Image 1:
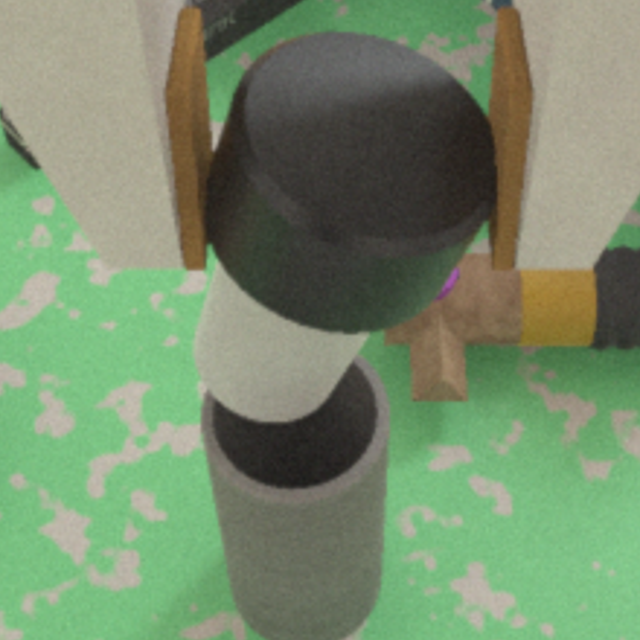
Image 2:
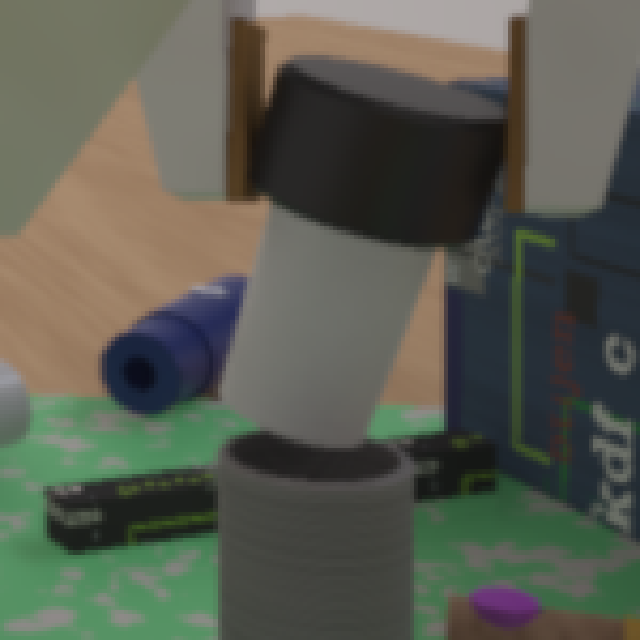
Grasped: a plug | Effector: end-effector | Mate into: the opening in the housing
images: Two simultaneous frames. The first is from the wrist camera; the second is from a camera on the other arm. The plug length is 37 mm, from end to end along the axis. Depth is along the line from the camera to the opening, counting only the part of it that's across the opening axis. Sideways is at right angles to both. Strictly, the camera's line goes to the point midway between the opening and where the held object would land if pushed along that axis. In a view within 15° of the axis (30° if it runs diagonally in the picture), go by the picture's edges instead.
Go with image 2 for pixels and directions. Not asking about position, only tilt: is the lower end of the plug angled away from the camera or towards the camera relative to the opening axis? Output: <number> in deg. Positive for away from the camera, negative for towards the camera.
3

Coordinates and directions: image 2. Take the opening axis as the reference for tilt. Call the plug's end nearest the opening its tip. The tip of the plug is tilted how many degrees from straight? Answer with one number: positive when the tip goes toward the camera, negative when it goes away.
-3°

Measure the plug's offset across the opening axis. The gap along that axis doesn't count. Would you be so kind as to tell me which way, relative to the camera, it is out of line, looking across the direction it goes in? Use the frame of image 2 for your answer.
Away from the camera

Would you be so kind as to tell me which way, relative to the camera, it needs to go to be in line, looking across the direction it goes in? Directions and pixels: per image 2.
Toward the camera

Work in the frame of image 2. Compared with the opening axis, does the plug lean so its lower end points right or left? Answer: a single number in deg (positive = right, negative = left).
-16

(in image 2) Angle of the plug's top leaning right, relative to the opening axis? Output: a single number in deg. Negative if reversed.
16

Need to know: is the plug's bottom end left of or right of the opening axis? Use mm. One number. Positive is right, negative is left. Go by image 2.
-2.1

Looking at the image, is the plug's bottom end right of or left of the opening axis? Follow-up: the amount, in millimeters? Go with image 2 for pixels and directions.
2.1 mm left
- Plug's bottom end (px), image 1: (266, 353)
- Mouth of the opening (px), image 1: (295, 412)
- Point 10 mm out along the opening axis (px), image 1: (291, 361)
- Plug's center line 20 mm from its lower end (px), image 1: (317, 247)
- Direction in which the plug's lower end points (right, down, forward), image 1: [-0.28, 0.58, 0.76]
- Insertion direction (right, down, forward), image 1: [0.00, 0.62, 0.78]
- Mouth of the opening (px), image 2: (313, 454)
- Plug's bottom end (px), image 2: (291, 413)
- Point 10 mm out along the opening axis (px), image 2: (313, 362)
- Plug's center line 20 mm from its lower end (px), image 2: (346, 242)
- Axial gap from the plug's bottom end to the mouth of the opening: 2.6 mm
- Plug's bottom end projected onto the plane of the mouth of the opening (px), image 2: (291, 436)
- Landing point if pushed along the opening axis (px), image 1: (268, 366)

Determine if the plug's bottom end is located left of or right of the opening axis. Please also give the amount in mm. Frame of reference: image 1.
2.4 mm left

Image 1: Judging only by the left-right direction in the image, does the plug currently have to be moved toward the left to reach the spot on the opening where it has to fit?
No
